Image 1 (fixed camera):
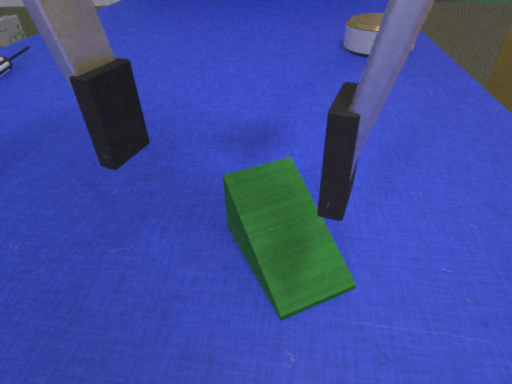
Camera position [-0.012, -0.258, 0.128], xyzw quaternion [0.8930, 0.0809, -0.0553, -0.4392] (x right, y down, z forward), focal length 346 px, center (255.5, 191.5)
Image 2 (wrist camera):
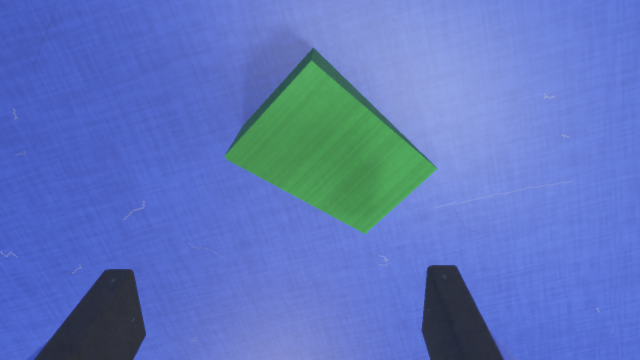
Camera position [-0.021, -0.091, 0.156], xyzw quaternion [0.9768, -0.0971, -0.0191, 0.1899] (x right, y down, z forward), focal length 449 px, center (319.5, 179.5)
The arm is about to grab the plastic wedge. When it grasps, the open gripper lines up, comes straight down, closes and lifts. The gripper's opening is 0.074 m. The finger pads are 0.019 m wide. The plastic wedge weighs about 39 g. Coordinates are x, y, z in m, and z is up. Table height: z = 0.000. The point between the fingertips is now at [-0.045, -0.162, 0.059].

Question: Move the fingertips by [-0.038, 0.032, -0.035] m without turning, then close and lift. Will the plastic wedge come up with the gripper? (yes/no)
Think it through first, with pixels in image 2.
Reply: Open fingertips: [34, 170] and [269, 167]
Their height above the table: 0.024 m
Way in: a finger hits the plastic wedge at [266, 143].
Answer: no

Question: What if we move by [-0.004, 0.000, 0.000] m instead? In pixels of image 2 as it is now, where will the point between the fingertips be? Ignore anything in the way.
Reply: [268, 303]

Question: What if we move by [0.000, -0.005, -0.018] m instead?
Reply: [290, 276]

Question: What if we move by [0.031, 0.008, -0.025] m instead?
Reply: [381, 212]

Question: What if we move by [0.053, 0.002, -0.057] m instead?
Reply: [431, 175]

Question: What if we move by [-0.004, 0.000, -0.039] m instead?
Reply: [281, 231]

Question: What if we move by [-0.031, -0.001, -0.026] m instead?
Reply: [193, 270]

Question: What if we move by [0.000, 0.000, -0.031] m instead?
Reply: [289, 241]
